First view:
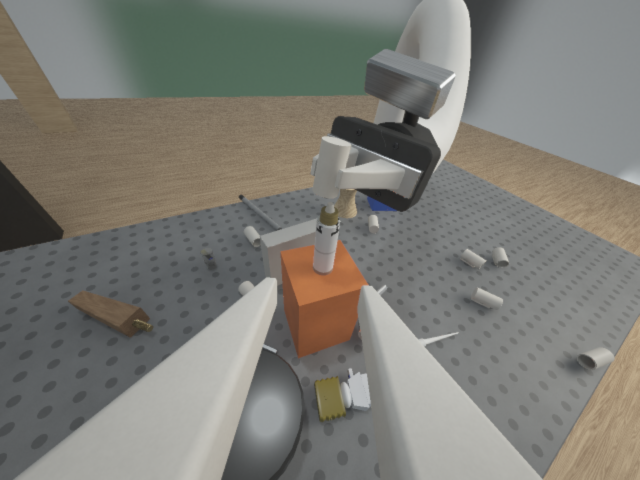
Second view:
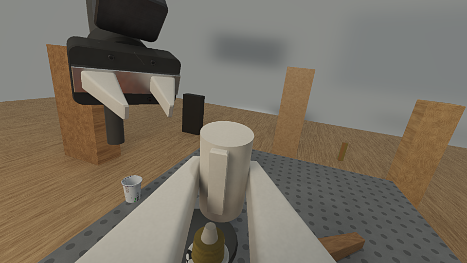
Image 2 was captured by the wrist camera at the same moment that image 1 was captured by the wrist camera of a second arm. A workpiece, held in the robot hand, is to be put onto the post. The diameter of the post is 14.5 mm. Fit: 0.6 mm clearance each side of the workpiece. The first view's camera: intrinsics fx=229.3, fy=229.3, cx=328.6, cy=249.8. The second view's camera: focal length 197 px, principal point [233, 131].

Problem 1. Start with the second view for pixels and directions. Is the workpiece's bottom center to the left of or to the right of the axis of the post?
Right

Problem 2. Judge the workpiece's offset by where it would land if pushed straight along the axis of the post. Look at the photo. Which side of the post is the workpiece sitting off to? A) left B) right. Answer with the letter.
B

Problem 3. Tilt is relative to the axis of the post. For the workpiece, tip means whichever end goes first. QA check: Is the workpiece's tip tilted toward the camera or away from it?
The tip is tilted 9° away from the camera.

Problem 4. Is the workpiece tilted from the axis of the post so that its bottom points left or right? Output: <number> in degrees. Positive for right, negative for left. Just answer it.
1

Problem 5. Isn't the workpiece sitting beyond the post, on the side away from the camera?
Yes
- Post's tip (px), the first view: [330, 203]
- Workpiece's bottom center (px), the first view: [325, 192]
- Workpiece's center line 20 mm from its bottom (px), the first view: [331, 164]
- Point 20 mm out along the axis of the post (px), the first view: [333, 178]
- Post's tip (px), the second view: [210, 226]
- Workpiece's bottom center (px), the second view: [221, 203]
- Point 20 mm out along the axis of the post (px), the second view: [214, 185]
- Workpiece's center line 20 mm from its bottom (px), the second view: [224, 165]
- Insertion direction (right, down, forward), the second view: [-0.11, 0.95, 0.31]
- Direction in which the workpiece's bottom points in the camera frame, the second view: [-0.09, 0.88, 0.46]
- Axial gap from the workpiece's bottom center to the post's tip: 8.9 mm
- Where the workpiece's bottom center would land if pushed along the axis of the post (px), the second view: [219, 220]
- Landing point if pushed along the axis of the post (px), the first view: [324, 203]
